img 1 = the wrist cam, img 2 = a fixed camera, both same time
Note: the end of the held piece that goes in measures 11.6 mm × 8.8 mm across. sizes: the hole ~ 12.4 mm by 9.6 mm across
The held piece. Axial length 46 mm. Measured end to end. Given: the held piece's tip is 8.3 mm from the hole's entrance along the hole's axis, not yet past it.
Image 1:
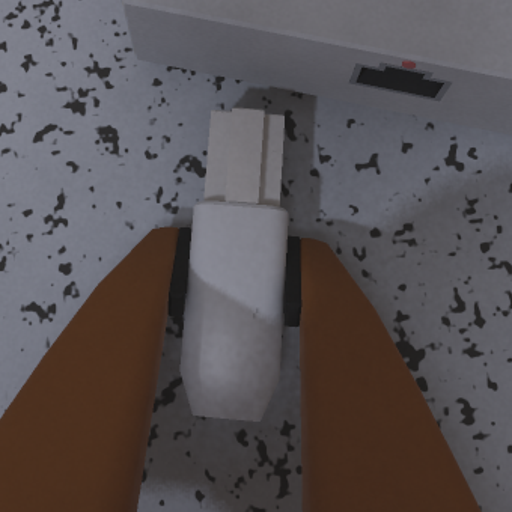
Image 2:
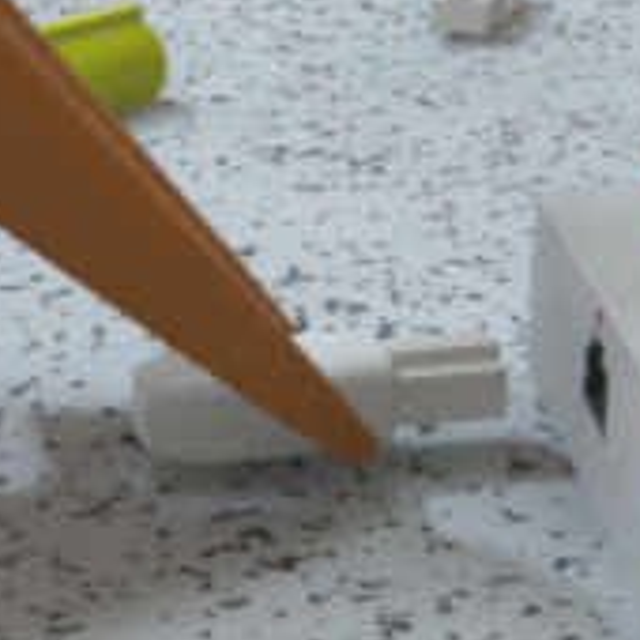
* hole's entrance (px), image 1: (398, 82)
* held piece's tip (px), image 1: (247, 117)
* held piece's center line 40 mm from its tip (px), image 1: (229, 377)
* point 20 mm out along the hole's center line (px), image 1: (378, 208)
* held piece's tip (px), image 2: (494, 376)
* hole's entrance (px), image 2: (595, 385)
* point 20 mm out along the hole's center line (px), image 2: (429, 389)
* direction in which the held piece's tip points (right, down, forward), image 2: [0.96, -0.12, 0.26]
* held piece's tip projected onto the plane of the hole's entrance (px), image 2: (557, 375)
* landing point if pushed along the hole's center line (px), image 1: (257, 70)

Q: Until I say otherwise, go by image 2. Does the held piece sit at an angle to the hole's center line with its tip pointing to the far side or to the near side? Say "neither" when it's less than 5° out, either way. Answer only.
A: far side

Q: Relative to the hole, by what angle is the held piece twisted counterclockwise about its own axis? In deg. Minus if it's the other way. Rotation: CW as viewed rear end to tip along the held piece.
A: 0

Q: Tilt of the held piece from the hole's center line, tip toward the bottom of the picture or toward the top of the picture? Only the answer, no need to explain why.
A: up

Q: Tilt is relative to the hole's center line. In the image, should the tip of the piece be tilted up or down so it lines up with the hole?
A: down

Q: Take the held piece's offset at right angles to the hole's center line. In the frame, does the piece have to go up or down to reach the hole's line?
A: It has to go down in the frame.

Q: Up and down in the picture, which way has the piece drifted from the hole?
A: Up

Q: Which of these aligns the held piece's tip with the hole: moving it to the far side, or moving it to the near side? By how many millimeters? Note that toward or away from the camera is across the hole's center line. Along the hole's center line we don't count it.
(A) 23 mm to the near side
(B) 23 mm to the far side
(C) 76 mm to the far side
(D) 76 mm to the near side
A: A
